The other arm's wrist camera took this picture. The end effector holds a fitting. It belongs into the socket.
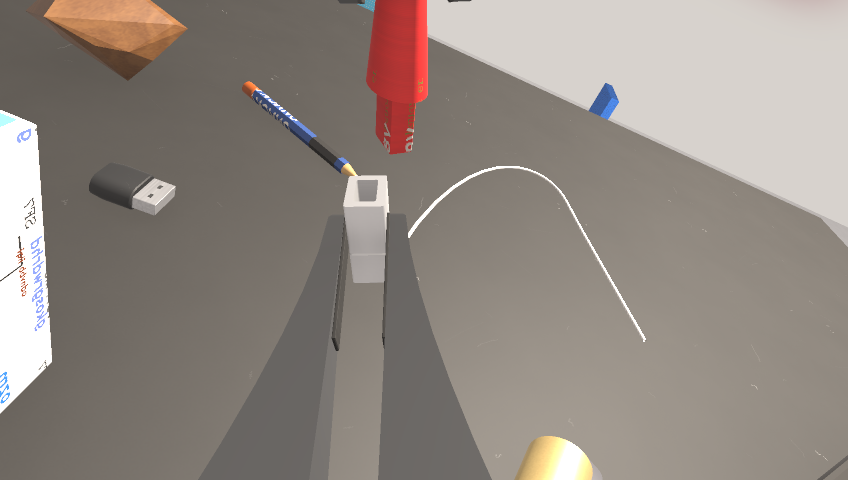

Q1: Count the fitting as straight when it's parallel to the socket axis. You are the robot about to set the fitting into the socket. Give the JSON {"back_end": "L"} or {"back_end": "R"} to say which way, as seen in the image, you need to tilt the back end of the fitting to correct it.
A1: {"back_end": "L"}

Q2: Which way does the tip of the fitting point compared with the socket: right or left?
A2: Left

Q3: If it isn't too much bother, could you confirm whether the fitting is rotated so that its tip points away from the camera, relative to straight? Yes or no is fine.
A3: Yes

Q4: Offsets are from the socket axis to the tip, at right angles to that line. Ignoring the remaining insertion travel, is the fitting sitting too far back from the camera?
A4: No.

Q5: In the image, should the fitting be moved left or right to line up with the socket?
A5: Left

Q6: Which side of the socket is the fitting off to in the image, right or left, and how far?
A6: Right, 6.9 mm

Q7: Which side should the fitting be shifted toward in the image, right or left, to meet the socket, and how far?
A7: Left, 6.9 mm

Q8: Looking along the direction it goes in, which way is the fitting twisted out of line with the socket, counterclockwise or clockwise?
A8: It's twisted 22° counterclockwise out of line.

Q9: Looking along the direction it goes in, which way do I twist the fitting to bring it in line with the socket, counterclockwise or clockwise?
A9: Twist it 22° clockwise.

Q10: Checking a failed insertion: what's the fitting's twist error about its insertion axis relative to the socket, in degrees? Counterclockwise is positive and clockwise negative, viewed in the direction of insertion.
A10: 22°
